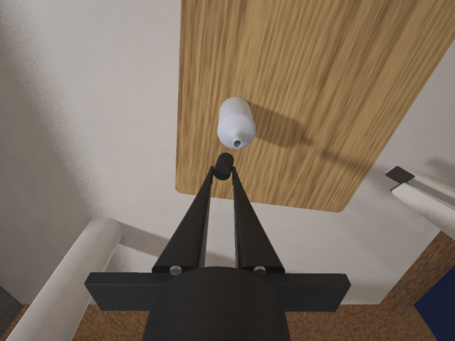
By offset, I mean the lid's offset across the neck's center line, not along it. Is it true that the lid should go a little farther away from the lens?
No
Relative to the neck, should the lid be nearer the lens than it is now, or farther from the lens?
Nearer
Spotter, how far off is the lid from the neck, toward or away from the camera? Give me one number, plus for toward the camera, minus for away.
-3 mm
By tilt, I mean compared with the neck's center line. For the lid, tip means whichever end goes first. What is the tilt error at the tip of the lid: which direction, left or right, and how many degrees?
Right, 8°
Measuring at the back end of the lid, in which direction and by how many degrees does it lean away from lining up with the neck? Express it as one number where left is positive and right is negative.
+8°
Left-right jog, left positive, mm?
-13 mm
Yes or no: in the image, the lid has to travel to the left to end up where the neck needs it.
No
